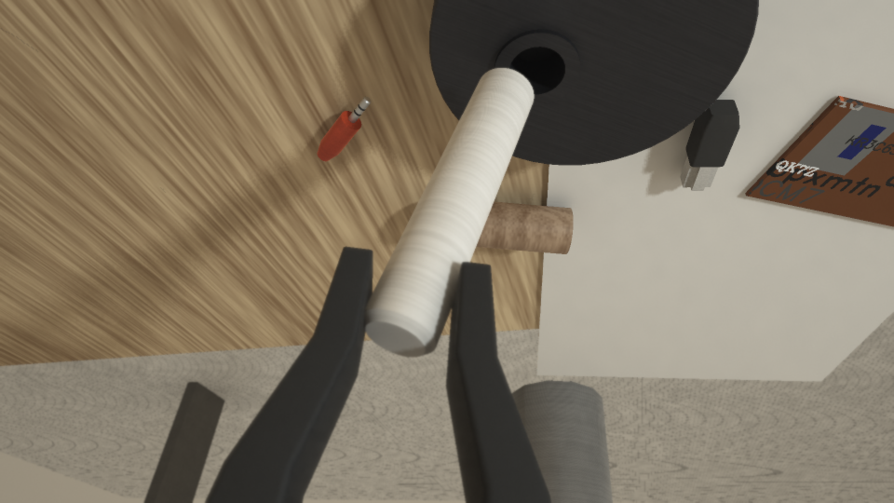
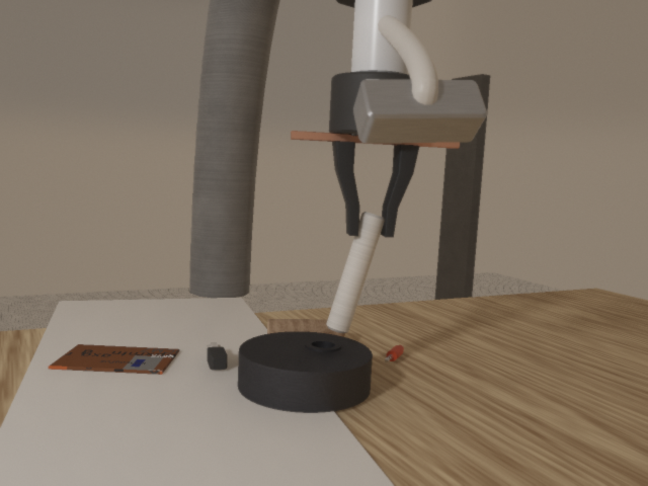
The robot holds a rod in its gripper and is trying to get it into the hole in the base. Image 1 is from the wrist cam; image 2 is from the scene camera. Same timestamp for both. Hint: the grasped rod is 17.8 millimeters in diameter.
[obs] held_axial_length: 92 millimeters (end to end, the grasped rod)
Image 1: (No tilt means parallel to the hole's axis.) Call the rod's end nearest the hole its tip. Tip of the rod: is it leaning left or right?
Right.
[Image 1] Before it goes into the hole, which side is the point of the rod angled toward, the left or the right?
It's angled toward the right.
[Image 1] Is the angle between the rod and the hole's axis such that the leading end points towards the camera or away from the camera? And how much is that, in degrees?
Away, 2°
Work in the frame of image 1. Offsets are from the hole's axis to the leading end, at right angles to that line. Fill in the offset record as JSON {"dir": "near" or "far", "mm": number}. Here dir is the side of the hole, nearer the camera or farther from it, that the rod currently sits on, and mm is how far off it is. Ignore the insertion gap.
{"dir": "near", "mm": 2.3}
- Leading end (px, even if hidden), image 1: [507, 89]
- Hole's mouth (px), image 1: [536, 71]
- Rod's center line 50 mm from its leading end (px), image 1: [456, 203]
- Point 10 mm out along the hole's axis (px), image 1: [537, 91]
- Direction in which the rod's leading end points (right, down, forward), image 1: [0.33, -0.76, 0.57]
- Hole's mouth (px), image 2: [323, 344]
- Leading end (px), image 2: [336, 330]
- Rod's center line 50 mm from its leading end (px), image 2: [356, 267]
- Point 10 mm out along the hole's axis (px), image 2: [323, 331]
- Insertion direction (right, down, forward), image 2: [-0.05, 0.99, 0.13]
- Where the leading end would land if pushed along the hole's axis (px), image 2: [335, 344]
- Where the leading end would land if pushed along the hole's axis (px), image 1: [507, 67]
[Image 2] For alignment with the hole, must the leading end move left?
Yes
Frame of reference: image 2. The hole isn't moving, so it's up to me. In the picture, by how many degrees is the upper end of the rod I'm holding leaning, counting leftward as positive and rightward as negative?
-15°
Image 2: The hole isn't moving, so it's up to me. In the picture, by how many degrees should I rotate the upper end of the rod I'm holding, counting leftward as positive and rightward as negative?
15°
